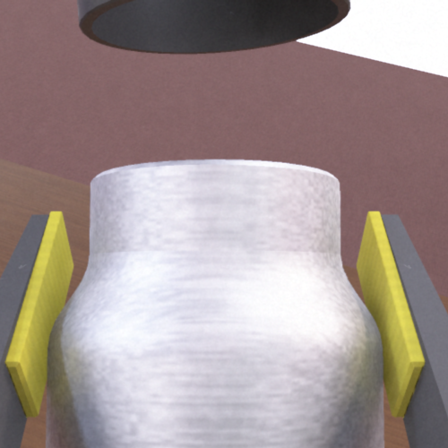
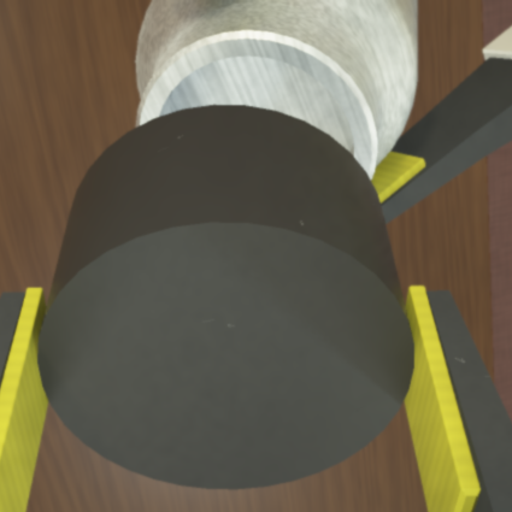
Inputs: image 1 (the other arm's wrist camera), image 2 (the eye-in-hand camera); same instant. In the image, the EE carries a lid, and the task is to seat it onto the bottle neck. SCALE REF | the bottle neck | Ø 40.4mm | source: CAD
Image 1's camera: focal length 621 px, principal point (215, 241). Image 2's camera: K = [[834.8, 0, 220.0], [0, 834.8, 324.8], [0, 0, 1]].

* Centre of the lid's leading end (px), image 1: (215, 25)
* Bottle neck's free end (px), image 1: (215, 182)
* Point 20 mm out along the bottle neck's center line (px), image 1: (215, 63)
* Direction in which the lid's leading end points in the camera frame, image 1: [0.06, 0.99, 0.09]
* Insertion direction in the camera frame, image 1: [0.00, 1.00, -0.06]
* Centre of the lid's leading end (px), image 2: (226, 247)
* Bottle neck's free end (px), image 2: (253, 152)
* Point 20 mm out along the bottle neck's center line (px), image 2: (233, 221)
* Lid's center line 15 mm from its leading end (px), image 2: (225, 317)
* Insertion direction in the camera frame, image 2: [0.17, -0.66, 0.73]
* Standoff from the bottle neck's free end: 26 mm
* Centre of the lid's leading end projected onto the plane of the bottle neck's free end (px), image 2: (253, 151)
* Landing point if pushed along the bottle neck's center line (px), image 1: (215, 182)

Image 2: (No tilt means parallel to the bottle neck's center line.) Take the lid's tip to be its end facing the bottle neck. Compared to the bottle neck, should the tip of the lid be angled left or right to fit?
Right.

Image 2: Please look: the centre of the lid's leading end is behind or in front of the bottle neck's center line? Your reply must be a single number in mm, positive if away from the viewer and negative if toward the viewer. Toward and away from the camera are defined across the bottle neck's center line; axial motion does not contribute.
0

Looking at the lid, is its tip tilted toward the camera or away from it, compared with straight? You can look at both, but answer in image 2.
away

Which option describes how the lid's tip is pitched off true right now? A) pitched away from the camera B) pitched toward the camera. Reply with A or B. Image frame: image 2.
A
